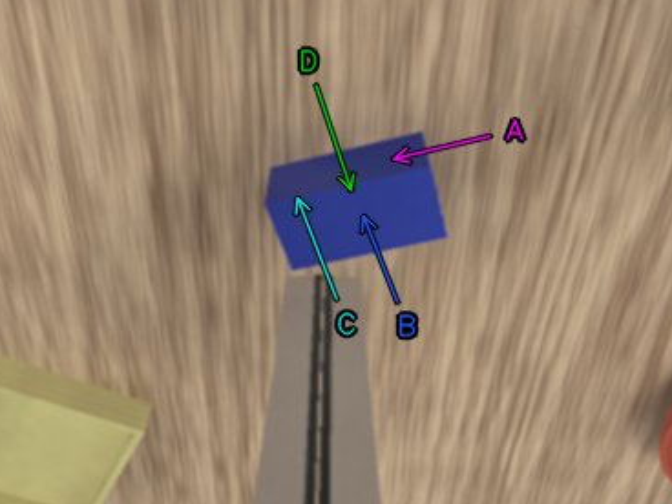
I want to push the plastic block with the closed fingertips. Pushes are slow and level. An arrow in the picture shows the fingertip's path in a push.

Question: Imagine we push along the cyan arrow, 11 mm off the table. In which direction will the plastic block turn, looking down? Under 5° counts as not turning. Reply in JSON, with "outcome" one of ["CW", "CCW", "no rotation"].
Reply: {"outcome": "CW"}
